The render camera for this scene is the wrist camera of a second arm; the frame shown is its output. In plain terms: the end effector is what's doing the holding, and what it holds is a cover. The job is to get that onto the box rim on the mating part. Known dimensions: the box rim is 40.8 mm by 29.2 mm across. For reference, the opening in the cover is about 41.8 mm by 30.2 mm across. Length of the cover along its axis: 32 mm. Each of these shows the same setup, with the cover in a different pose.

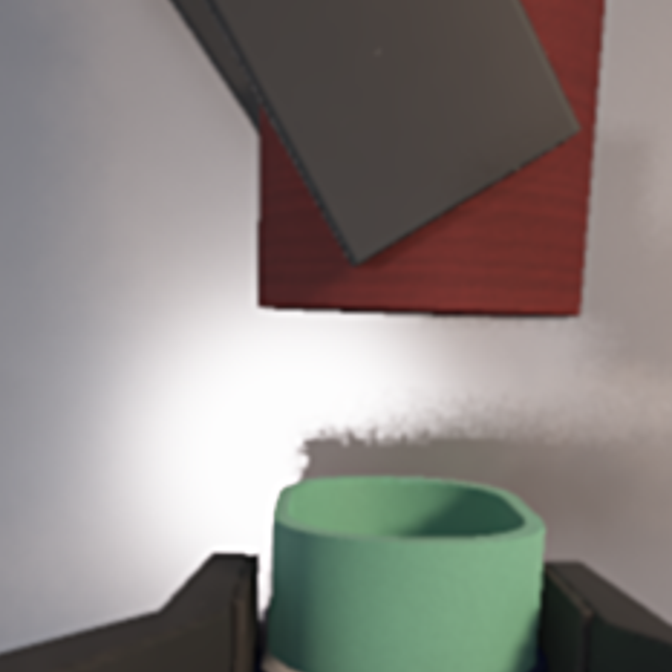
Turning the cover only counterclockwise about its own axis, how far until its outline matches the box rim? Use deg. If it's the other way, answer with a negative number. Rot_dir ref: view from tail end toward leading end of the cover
0

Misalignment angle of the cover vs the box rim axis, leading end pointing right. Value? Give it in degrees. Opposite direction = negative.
0

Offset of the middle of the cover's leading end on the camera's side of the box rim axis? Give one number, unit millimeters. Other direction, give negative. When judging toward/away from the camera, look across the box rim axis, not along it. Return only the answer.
0.0

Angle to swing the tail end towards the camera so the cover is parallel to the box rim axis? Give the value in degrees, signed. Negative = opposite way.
0

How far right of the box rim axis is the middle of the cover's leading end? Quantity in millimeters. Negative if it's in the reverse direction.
0.0
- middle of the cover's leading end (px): (410, 313)

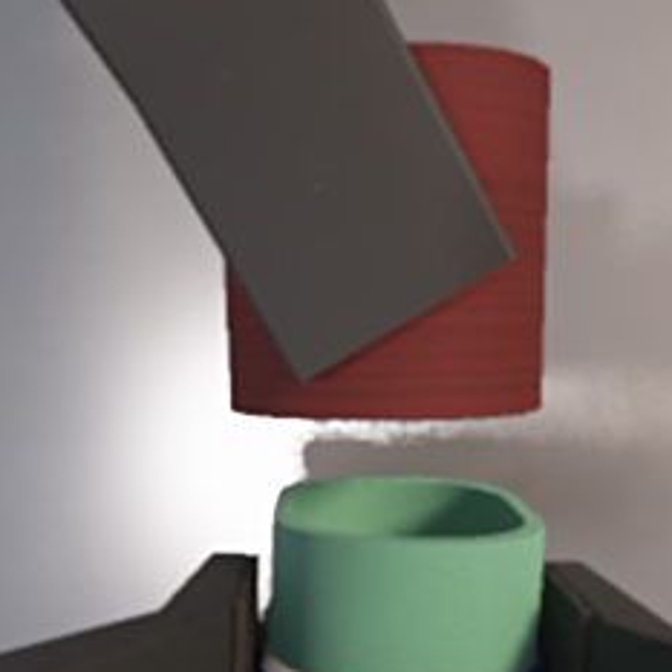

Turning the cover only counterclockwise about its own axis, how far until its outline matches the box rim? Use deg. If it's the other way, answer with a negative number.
+3

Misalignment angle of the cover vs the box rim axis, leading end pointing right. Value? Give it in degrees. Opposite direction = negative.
+3

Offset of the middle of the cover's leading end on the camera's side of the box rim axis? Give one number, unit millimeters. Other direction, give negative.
-0.5

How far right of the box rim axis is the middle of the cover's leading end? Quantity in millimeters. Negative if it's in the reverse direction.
-2.5
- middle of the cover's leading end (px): (383, 403)

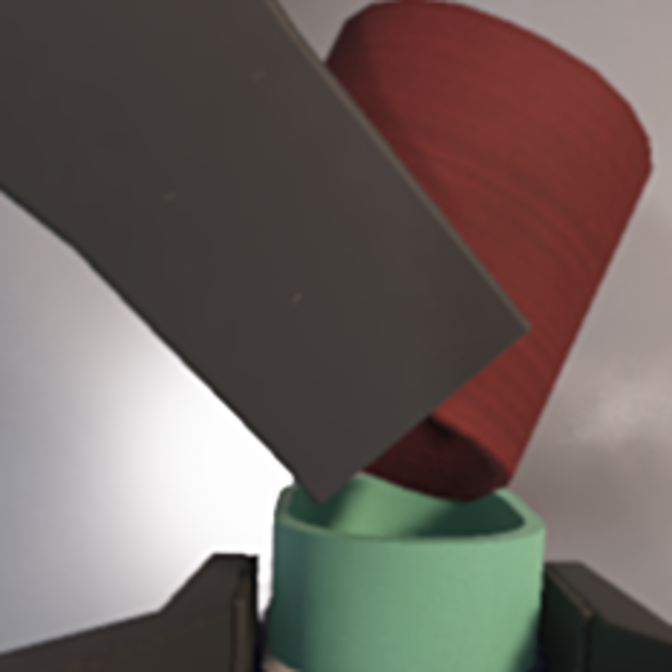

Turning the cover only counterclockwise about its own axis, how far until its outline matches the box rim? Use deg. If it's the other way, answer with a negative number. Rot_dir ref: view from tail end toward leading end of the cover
0

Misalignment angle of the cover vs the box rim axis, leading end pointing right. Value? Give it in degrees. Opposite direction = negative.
-23

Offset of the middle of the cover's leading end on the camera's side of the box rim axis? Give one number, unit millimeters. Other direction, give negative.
+11.7

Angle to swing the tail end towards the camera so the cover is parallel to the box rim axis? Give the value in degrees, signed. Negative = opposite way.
+18

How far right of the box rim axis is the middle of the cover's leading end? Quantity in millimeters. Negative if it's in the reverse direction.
-6.7
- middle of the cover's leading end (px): (341, 426)

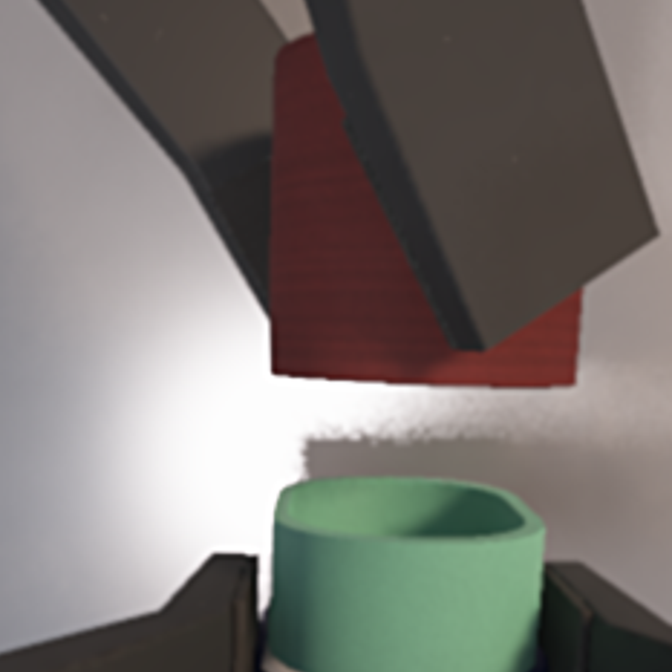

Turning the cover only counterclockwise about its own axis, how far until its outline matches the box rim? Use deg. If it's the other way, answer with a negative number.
-2

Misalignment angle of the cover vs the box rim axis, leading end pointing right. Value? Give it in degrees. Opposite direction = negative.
0

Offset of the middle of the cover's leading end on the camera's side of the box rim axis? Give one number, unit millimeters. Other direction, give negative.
-4.1

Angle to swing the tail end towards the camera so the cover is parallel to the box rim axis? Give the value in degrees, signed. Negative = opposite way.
+1

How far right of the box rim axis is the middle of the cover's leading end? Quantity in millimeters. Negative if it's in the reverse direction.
+0.5
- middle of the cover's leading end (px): (412, 378)

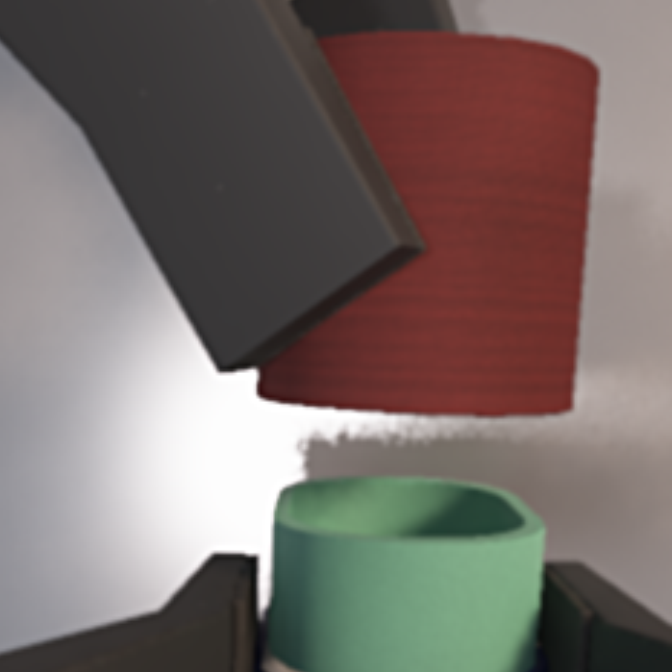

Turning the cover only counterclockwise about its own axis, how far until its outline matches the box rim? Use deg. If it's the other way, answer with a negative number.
0

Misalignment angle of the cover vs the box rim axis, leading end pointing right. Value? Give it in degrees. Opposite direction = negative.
0

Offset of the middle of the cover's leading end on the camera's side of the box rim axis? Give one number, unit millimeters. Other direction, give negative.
0.0

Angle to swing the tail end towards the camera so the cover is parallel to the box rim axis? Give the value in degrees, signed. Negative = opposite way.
0

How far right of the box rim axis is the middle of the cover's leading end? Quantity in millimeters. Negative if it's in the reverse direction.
0.0
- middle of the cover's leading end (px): (406, 398)

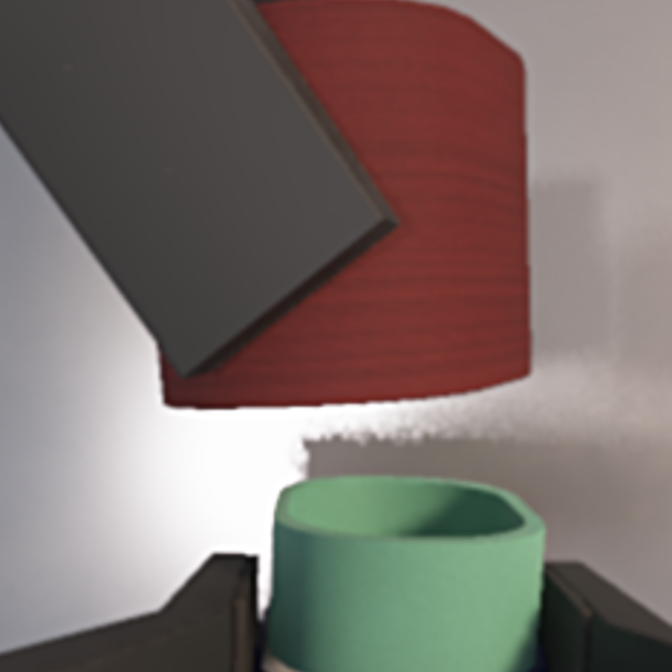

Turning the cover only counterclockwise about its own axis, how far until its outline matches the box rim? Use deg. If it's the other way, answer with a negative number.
+27

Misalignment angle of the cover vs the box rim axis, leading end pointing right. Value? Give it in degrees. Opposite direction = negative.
+5

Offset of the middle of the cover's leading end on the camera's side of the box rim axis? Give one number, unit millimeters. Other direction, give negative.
+5.6

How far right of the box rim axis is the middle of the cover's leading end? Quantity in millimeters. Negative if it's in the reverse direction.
-5.5
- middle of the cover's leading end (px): (356, 389)

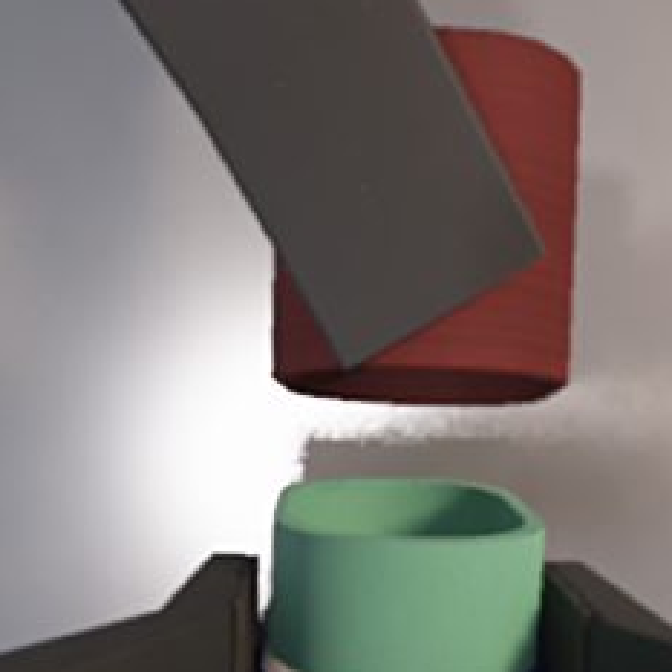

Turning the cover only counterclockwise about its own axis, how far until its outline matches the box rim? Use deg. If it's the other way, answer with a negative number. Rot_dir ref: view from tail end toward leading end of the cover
+4

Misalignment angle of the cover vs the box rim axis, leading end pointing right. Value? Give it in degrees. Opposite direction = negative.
+1

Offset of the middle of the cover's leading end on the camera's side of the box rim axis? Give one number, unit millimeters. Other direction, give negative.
-6.0

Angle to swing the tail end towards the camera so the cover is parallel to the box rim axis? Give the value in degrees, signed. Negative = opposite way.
+9

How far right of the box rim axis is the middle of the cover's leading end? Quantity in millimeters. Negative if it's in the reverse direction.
+1.0
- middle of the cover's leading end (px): (415, 391)

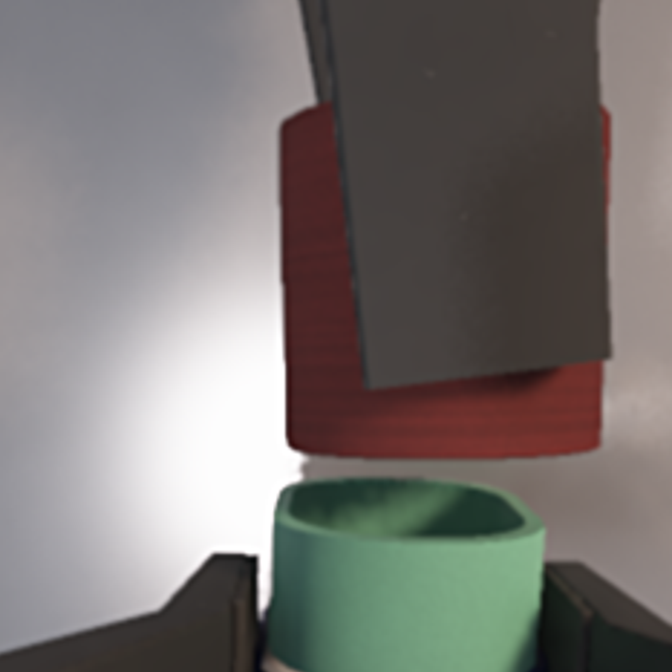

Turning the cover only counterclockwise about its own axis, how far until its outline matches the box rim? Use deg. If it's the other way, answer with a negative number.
0

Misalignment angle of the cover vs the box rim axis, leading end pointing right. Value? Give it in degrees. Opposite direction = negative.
+3

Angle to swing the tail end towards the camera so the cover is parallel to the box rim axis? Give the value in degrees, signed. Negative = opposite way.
+2

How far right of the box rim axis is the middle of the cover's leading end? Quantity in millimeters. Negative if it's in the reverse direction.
+3.1
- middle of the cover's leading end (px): (432, 441)
